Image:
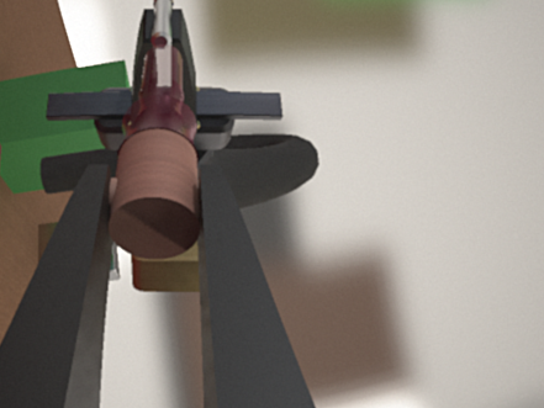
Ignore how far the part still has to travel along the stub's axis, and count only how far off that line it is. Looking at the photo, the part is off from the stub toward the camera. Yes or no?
No

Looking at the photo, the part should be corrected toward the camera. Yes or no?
Yes

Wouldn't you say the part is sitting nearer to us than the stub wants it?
No

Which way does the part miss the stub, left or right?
right

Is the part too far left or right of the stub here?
right

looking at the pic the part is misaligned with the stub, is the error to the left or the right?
to the right
